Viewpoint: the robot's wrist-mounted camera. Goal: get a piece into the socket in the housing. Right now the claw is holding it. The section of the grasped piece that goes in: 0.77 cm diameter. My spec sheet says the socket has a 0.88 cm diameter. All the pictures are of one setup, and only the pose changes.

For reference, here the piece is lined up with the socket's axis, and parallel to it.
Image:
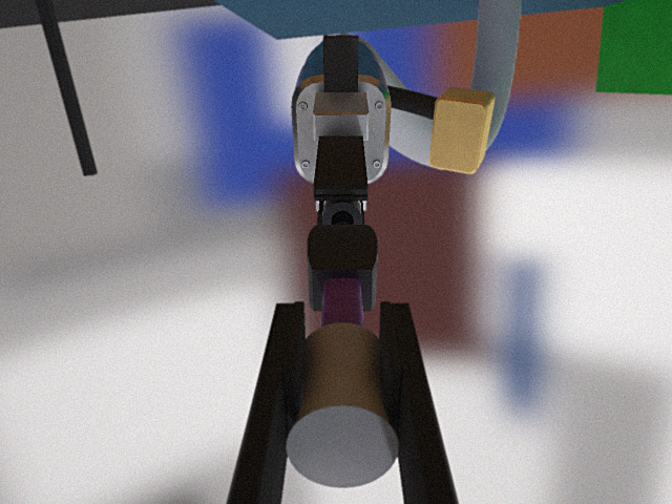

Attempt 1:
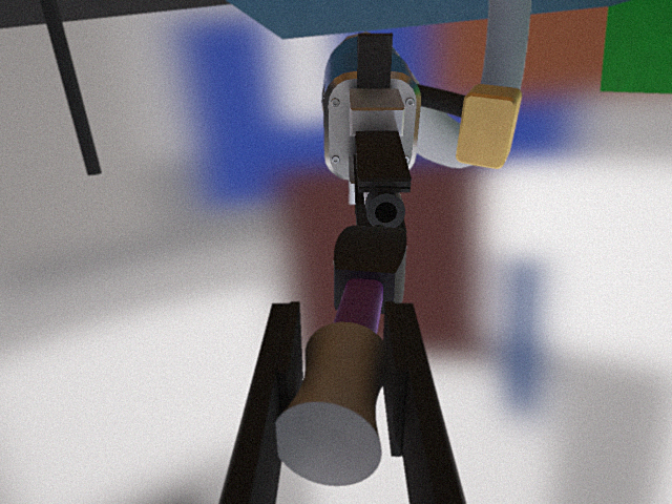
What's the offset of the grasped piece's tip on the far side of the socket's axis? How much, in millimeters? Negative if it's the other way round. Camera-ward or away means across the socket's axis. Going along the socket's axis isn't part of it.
1
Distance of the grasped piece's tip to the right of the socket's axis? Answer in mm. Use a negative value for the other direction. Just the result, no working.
-4
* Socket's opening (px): x=385, y=212
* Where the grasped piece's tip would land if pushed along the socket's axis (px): x=375, y=216

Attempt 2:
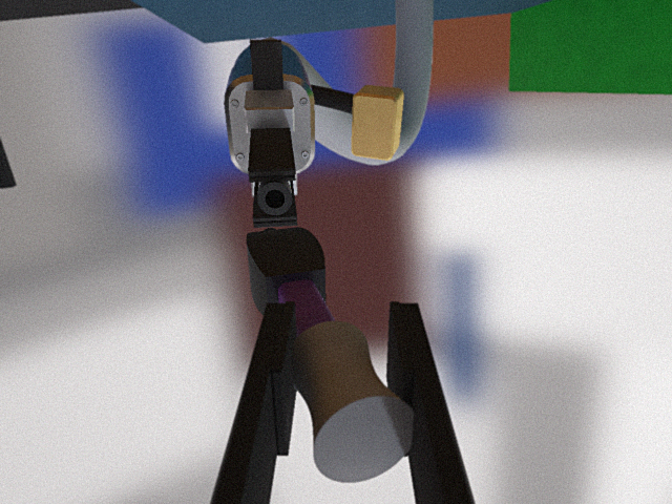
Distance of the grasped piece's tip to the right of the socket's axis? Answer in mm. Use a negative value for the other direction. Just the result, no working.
-2
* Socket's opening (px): x=274, y=199
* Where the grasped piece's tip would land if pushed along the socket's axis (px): x=270, y=199

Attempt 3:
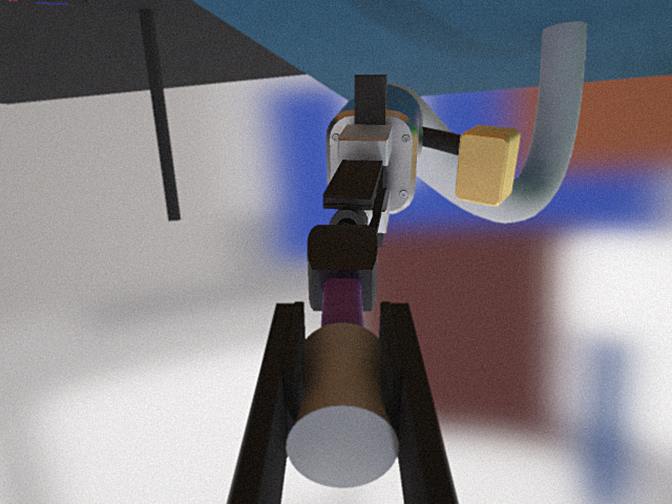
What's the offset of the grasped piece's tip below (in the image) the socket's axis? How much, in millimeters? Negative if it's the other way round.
-5
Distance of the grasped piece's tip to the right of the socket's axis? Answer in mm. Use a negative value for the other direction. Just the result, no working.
2
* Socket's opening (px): x=346, y=228
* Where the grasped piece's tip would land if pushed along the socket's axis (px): x=351, y=216

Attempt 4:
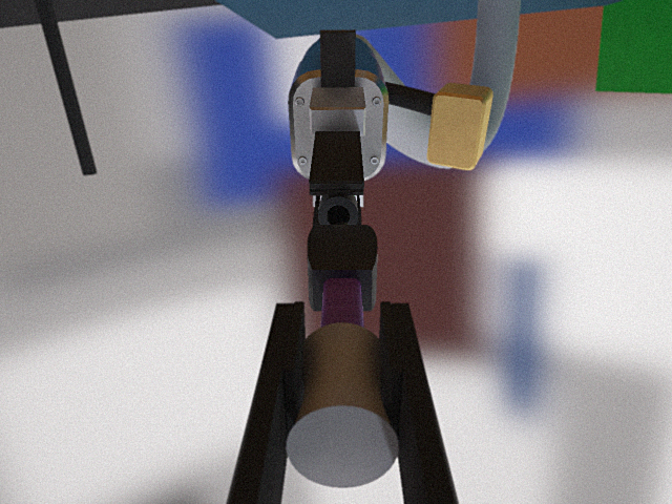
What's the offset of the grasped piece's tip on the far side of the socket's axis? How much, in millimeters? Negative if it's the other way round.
2
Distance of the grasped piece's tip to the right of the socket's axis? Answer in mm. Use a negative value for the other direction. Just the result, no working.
2
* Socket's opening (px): x=338, y=216
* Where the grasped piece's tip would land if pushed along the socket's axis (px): x=342, y=222

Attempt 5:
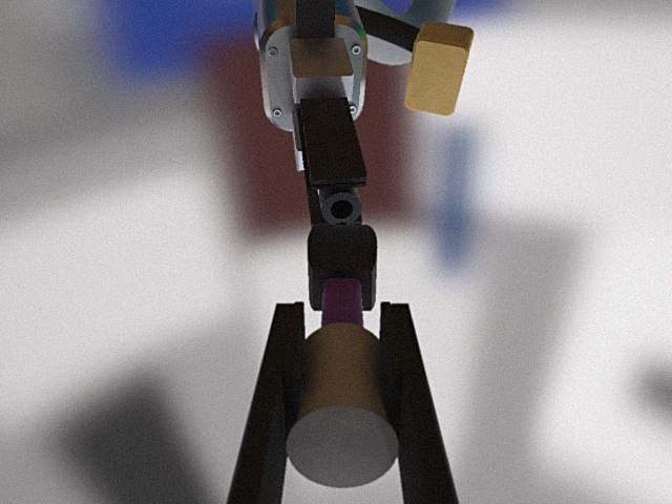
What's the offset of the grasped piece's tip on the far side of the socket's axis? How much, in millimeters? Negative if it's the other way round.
1
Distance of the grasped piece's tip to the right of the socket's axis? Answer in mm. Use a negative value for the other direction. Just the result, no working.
-2
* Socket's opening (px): x=341, y=209
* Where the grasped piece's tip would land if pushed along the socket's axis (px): x=337, y=212

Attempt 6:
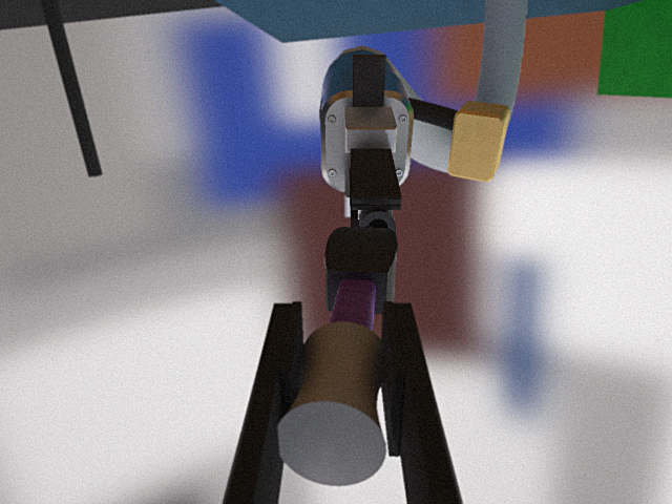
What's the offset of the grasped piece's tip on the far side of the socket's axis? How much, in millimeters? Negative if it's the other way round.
-9
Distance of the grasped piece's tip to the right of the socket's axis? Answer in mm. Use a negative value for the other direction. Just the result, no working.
-5
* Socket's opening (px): x=377, y=228
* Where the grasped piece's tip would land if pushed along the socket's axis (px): x=363, y=210

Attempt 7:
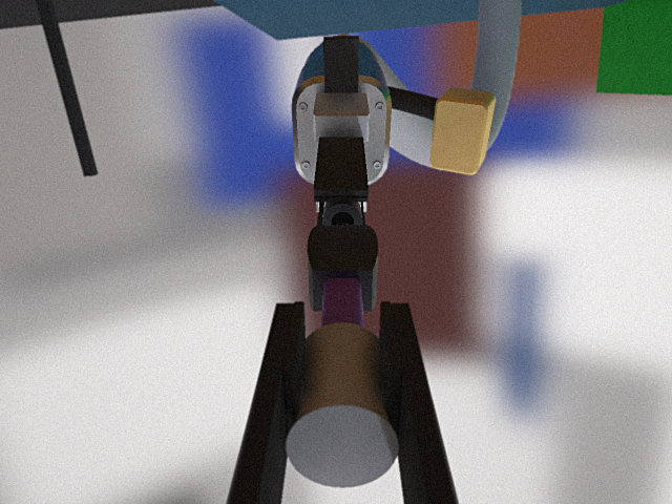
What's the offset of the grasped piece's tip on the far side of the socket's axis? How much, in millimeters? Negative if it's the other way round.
0
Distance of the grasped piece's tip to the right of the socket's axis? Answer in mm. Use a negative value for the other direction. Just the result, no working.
0
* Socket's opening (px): x=342, y=222
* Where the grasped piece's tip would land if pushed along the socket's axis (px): x=342, y=222
